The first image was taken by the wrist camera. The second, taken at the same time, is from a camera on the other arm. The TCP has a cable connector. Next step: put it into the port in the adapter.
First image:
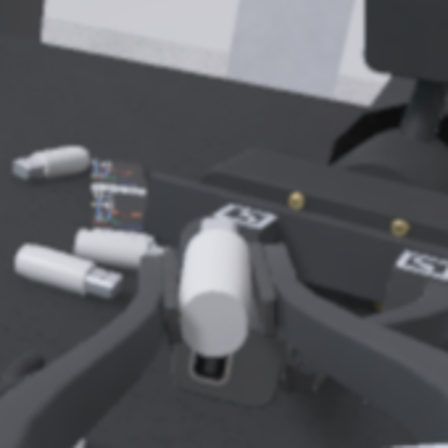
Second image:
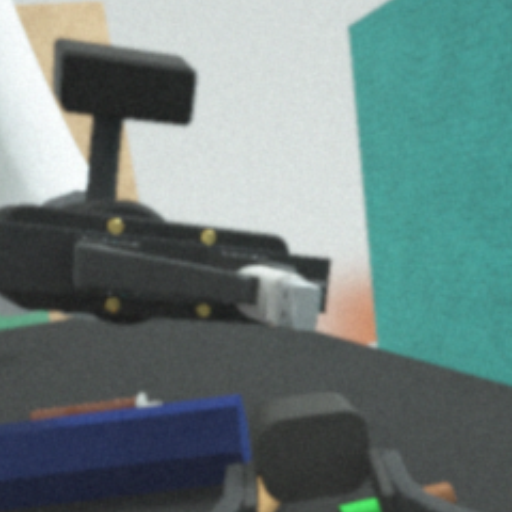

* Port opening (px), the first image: (211, 356)
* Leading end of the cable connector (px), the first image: (219, 242)
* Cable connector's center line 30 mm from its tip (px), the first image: (215, 300)
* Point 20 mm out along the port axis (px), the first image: (189, 396)
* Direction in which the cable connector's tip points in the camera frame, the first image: [0.03, -0.35, 0.94]
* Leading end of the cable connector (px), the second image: (306, 308)
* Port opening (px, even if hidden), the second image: (314, 430)
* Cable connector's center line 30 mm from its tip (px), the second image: (261, 293)
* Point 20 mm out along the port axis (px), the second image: (297, 406)
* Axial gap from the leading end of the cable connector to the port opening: 6 mm
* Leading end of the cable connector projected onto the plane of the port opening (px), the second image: (312, 312)
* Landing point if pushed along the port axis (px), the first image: (225, 234)
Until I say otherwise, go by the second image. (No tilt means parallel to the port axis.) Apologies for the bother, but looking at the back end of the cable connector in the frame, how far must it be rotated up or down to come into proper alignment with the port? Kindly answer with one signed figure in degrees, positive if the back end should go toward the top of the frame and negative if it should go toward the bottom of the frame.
+2°
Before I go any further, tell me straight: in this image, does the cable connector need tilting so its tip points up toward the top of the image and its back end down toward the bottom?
No
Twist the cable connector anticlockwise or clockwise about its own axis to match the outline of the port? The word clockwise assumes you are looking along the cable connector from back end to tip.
Clockwise
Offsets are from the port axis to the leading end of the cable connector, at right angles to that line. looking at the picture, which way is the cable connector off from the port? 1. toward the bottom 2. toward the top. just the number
2
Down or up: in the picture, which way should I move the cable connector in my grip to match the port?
down
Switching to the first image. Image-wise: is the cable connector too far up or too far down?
Too far up
